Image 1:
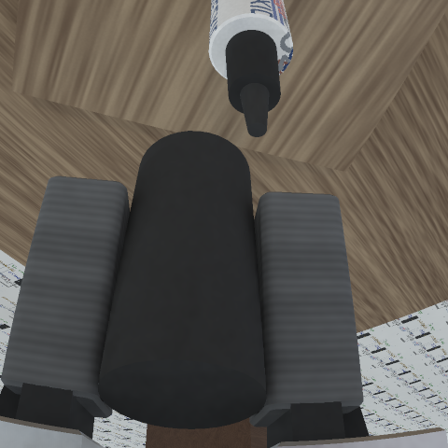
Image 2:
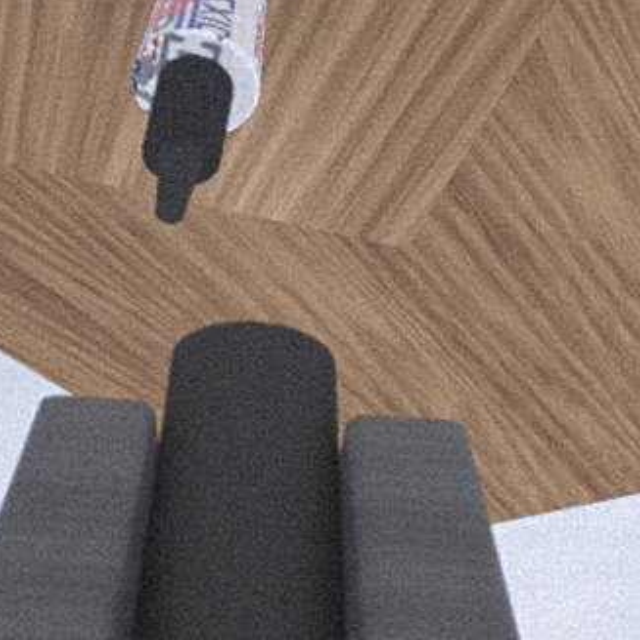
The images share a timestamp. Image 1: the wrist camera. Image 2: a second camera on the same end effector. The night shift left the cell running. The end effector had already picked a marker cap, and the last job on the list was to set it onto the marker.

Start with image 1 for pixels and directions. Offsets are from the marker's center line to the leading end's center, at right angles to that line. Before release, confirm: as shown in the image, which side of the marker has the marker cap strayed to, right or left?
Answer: Left
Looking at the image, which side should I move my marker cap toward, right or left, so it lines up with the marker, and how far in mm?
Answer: Right, 10.2 mm
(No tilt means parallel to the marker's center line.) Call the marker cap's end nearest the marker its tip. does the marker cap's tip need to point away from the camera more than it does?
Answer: no
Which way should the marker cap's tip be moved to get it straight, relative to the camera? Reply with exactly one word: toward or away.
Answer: toward
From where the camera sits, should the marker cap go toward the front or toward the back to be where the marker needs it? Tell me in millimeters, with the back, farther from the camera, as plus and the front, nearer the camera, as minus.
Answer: +5.1 mm
